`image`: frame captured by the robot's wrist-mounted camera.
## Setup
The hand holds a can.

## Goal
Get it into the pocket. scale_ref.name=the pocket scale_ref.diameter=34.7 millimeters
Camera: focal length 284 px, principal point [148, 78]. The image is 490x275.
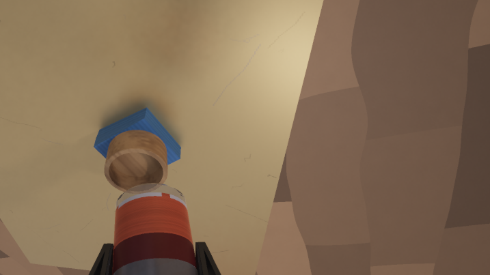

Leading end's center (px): [150, 201]
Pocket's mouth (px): [135, 172]
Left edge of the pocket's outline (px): [108, 171]
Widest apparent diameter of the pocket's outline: 54 px
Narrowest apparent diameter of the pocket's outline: 39 px
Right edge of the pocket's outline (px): [163, 173]
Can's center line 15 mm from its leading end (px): [152, 233]
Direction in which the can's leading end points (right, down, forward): [-0.05, -0.58, 0.81]
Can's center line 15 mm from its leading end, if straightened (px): [150, 231]
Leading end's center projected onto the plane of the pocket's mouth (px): [151, 146]
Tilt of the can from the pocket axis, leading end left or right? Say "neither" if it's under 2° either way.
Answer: Left
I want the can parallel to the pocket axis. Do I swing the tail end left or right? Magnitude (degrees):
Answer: 4° left
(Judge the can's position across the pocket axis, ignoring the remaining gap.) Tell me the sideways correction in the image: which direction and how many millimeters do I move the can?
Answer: Left, 9 mm
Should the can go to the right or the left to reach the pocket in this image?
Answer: The left
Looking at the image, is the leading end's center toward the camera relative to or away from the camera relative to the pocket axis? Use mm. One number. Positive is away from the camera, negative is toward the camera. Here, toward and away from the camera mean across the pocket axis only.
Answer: -23
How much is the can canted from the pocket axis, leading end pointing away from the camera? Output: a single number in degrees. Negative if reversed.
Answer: -7
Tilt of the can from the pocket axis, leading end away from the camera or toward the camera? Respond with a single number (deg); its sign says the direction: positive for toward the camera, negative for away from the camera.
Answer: 7
